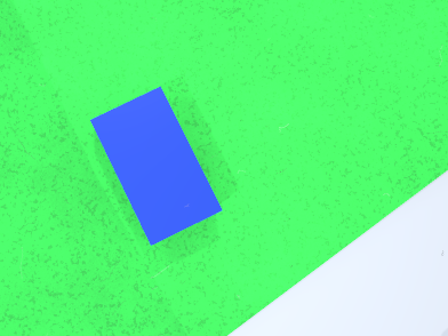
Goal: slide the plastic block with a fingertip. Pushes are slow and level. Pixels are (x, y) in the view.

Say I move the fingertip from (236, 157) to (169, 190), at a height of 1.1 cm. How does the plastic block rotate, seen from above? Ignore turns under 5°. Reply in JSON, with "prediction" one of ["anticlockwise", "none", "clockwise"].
{"prediction": "clockwise"}
